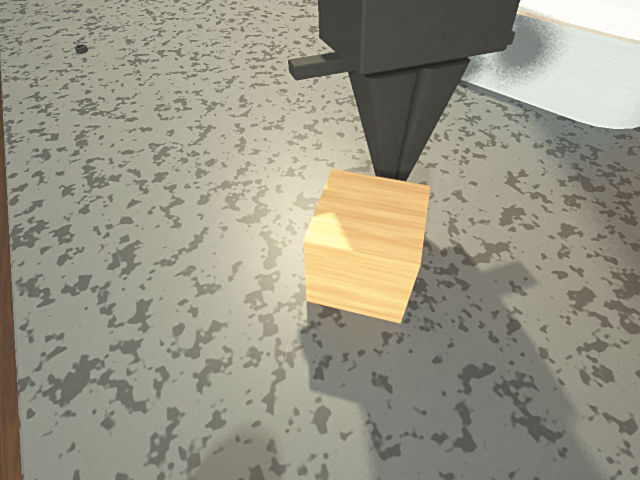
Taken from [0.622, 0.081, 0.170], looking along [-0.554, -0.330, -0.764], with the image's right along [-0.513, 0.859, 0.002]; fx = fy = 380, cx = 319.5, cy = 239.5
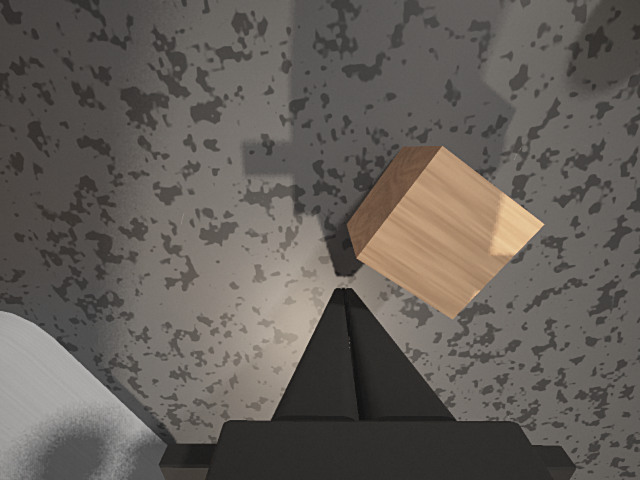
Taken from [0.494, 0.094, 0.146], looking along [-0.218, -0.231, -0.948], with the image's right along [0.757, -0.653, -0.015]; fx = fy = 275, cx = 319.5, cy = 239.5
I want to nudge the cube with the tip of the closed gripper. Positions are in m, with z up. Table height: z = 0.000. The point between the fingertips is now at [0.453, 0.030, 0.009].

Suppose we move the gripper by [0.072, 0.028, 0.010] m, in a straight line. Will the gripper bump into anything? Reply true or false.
true
